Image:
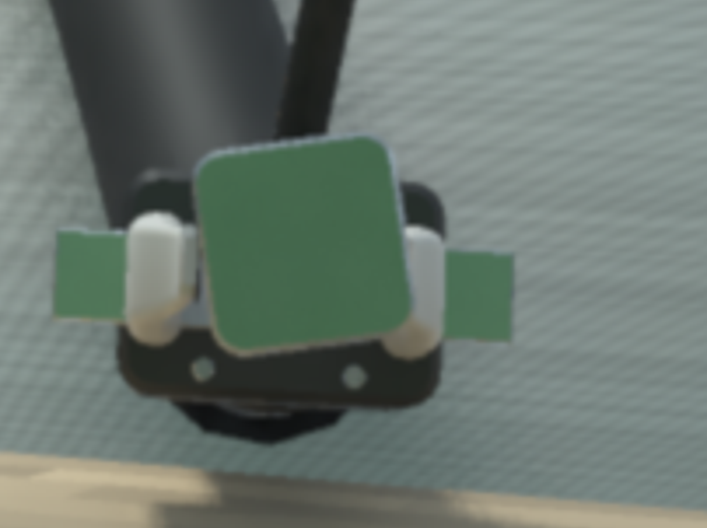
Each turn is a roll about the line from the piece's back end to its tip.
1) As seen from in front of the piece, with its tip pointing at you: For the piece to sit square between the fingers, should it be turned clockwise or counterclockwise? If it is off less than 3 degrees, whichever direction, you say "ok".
clockwise
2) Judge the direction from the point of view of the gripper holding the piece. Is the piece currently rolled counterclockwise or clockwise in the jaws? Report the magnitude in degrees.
clockwise, 10 degrees
